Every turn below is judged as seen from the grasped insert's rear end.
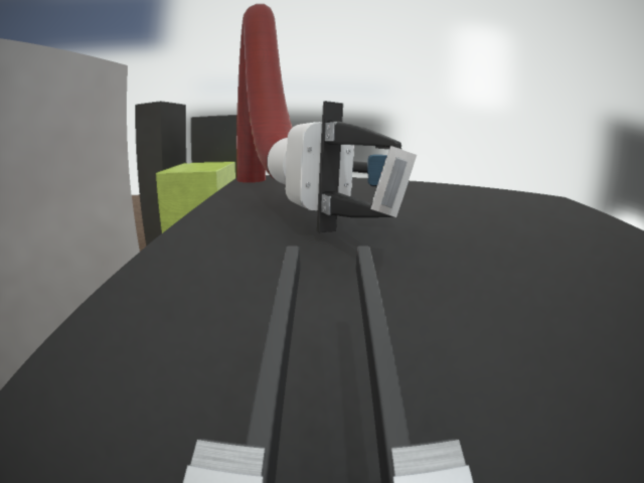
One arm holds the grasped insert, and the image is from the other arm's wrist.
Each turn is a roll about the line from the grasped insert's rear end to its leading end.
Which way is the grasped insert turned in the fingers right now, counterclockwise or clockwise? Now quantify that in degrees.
counterclockwise, 13.0°
